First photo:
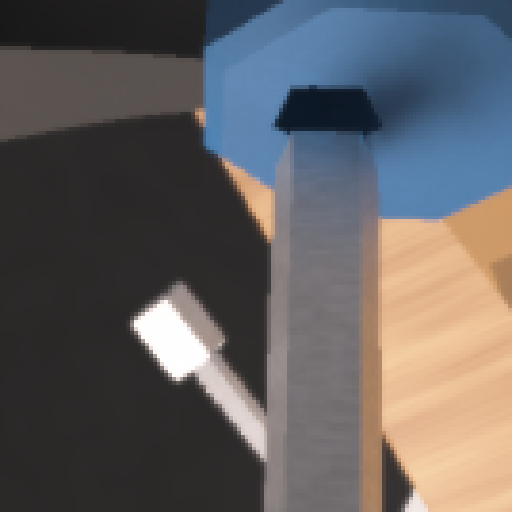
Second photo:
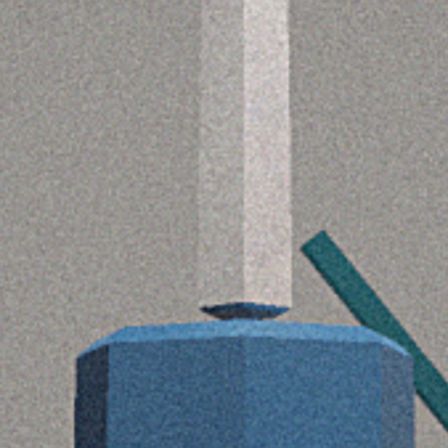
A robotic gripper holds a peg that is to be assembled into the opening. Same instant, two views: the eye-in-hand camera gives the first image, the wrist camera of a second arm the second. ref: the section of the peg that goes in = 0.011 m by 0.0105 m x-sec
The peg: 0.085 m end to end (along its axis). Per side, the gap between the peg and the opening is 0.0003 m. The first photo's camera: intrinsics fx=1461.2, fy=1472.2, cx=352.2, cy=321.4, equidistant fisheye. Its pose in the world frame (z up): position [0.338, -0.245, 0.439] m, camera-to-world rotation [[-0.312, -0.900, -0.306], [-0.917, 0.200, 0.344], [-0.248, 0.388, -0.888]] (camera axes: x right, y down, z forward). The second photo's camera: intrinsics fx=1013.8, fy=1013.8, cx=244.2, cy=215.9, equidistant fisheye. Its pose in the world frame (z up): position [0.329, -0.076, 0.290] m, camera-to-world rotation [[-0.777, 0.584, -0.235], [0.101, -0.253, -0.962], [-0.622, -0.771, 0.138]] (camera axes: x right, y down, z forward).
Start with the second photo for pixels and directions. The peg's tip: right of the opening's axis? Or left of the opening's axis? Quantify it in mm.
3.3 mm right
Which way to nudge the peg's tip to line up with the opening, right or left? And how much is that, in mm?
3.3 mm left
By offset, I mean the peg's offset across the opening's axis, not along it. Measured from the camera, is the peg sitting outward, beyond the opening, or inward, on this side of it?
Inward
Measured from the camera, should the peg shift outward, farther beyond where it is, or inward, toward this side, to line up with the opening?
Outward
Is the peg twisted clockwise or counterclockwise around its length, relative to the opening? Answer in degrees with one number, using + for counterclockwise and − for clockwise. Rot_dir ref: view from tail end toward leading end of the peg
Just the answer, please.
0
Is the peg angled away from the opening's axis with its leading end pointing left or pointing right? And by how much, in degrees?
0°
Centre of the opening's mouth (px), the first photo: x=327, y=116
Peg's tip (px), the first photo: x=326, y=154
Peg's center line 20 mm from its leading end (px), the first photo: x=324, y=321
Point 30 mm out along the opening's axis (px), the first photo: x=324, y=373
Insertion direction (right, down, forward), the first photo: [0.00, -0.86, 0.50]
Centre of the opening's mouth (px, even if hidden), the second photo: x=217, y=336
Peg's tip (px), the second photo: x=244, y=314
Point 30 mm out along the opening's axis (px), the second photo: x=218, y=99
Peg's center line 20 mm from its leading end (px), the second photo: x=244, y=153
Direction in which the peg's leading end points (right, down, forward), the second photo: [0.00, 0.97, -0.25]
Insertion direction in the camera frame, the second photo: [0.00, 0.97, -0.25]
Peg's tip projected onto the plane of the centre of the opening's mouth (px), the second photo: x=244, y=334
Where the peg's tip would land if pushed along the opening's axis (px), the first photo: x=327, y=136
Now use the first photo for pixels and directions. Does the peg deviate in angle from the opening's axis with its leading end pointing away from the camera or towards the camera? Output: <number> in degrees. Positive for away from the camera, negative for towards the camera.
0
